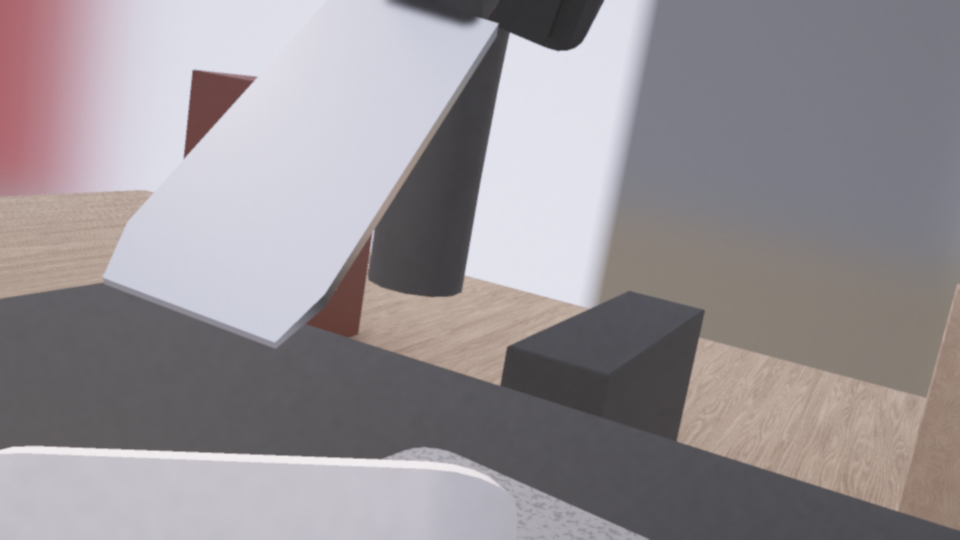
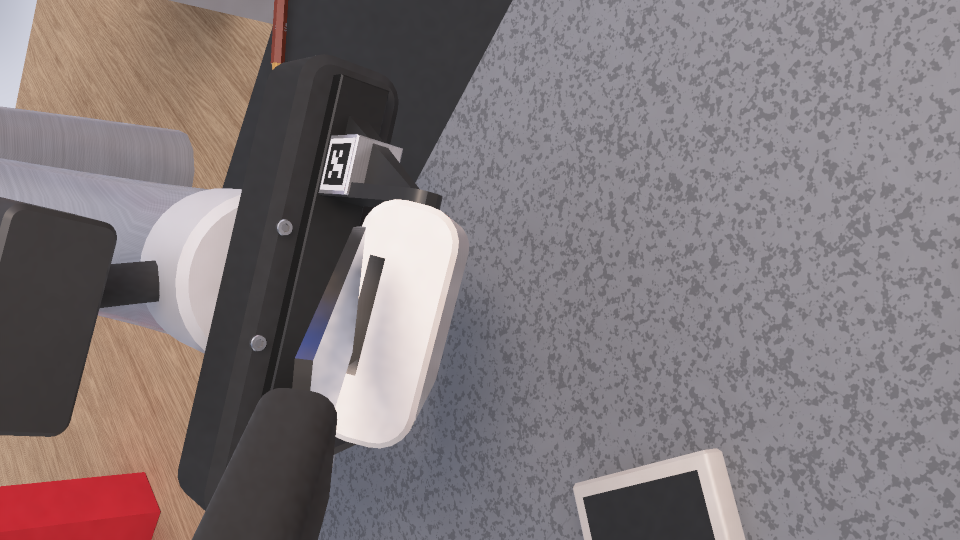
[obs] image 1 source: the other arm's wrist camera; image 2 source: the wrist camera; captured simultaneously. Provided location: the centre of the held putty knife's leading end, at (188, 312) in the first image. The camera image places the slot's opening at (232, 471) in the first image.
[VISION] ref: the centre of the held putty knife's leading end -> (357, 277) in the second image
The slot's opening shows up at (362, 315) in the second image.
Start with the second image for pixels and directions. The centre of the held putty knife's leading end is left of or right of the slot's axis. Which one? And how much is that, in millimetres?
Right, 2 mm

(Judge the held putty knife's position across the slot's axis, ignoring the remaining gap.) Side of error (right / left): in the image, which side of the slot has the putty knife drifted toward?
Right
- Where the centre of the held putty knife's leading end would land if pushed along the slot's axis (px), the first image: (143, 466)
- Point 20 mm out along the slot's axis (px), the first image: (270, 307)
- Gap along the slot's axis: 19 mm
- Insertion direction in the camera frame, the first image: [-0.05, 0.79, -0.61]

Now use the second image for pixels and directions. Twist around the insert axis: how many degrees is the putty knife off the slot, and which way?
6.2°, counterclockwise
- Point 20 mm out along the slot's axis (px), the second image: (348, 321)
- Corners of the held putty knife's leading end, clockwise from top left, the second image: (360, 226), (366, 226), (355, 327), (349, 326)

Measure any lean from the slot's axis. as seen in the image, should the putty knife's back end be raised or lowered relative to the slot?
it should be raised.

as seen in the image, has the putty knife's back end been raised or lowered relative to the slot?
it's been lowered.
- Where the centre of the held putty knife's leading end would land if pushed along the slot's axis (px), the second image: (370, 275)

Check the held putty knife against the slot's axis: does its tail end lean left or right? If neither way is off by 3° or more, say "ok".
ok

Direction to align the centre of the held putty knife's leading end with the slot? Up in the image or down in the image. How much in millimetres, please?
Down, 9 mm
